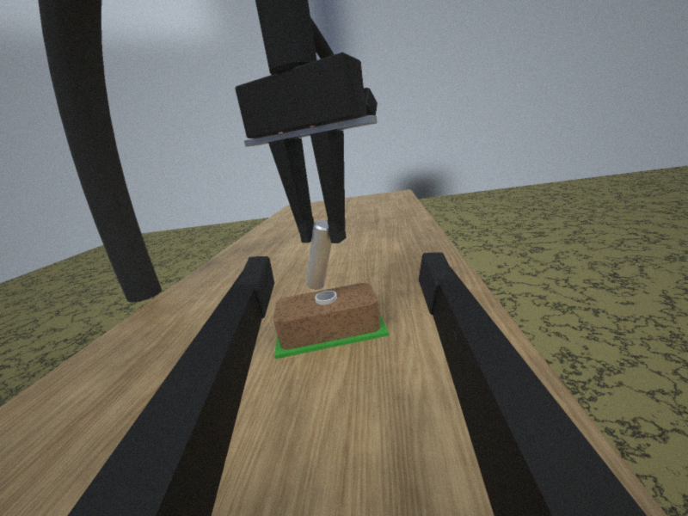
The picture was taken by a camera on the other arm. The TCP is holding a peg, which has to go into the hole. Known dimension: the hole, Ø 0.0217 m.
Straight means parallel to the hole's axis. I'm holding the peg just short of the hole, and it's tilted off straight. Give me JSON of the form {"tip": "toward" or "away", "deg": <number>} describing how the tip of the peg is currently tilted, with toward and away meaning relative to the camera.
{"tip": "away", "deg": 13}
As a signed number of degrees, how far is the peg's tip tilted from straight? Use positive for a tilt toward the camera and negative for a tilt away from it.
-13°
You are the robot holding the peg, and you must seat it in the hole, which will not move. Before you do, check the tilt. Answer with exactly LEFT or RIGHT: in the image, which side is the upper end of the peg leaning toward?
RIGHT
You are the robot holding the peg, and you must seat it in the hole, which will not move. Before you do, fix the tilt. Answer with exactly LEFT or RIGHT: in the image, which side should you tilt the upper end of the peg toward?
LEFT
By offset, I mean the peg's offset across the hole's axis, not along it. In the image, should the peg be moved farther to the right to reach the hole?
Yes
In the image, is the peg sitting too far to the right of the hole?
No
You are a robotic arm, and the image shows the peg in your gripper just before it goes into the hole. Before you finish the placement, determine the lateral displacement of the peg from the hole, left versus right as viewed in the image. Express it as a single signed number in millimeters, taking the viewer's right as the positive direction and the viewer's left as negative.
-10.0 mm
